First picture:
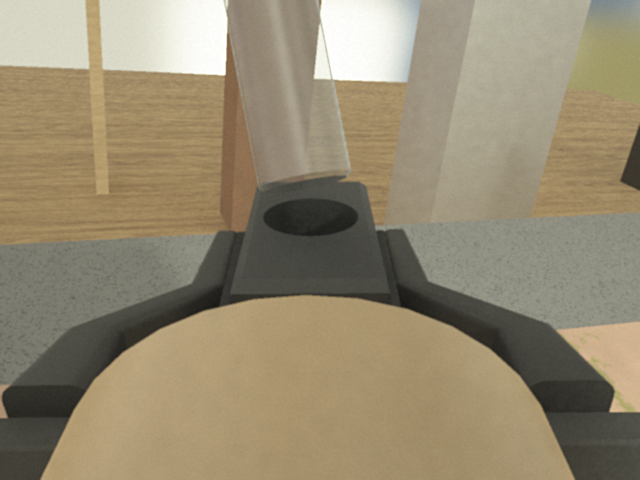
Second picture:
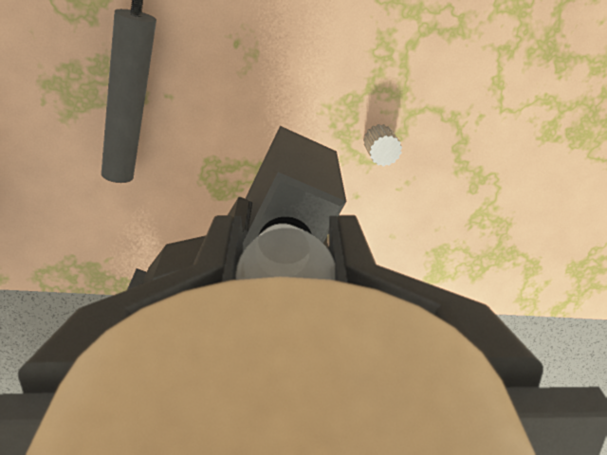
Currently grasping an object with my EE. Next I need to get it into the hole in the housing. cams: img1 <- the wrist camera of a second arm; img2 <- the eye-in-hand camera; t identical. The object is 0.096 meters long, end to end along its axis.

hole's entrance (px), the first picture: [310, 215]
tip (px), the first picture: [305, 184]
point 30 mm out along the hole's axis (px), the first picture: [309, 76]
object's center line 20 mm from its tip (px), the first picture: [288, 92]
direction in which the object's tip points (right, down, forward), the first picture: [0.19, 0.98, -0.01]
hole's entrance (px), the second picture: [285, 240]
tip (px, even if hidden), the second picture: [282, 251]
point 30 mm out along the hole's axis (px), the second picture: [284, 286]
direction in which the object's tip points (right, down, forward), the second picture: [-0.05, -0.01, 1.00]
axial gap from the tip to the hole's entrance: 7.5 mm
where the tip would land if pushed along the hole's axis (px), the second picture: [282, 240]
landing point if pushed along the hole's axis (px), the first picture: [306, 216]
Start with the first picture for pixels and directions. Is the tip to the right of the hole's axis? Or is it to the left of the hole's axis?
left
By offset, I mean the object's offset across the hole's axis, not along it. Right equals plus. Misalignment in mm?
-0.9 mm
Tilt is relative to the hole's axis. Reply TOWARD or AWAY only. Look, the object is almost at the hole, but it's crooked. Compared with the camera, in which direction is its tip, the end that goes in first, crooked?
TOWARD
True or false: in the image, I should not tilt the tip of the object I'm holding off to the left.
False
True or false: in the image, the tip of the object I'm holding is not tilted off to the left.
True
